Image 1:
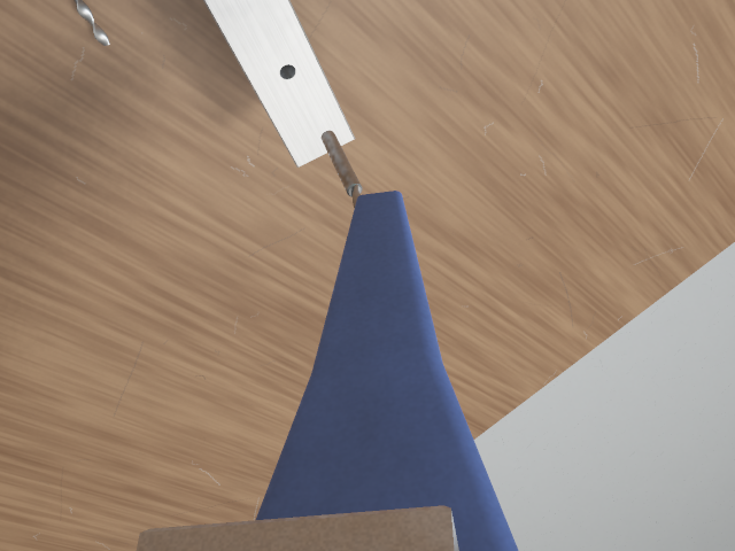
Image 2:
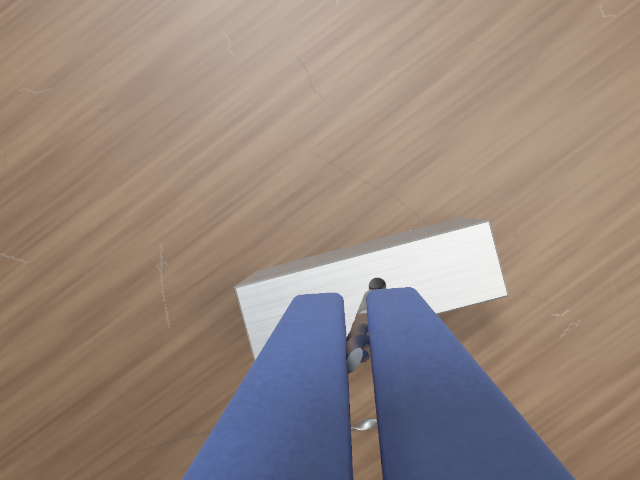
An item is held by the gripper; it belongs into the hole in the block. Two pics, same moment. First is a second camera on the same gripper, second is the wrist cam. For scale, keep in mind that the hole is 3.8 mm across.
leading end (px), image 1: (327, 136)
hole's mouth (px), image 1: (287, 72)
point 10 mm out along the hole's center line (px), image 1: (297, 92)
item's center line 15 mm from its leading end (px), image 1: (345, 172)
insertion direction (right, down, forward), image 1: [-0.29, -0.66, 0.70]
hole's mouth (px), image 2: (377, 286)
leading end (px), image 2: (372, 297)
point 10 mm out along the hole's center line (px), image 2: (379, 291)
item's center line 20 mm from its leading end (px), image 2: (366, 316)
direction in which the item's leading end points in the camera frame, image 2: [0.11, -0.06, 0.99]
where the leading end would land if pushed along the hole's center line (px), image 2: (367, 278)
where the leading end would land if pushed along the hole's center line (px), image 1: (293, 62)

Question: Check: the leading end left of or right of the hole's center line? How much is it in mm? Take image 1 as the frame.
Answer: 2 mm right

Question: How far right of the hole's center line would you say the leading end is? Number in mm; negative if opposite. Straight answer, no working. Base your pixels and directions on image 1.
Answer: 2

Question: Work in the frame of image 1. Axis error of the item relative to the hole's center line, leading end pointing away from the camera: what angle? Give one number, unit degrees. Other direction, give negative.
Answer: 4

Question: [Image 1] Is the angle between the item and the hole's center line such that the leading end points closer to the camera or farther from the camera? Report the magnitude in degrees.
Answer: 4 degrees farther

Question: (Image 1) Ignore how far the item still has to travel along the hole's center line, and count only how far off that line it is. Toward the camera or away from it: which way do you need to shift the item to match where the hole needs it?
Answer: Away

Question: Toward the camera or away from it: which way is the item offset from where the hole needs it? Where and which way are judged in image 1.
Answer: Toward

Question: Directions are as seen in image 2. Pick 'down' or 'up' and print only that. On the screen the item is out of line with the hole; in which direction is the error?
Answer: up

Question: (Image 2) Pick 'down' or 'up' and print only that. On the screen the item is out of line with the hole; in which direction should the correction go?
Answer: down
